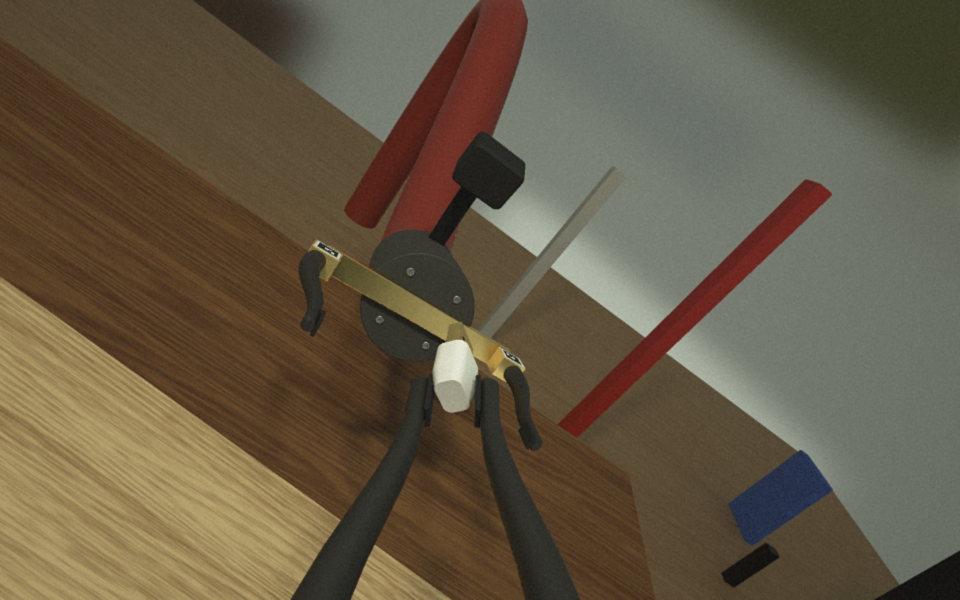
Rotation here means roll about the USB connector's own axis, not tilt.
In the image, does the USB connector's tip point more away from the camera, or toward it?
Away

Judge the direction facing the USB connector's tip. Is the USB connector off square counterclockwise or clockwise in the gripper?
Clockwise
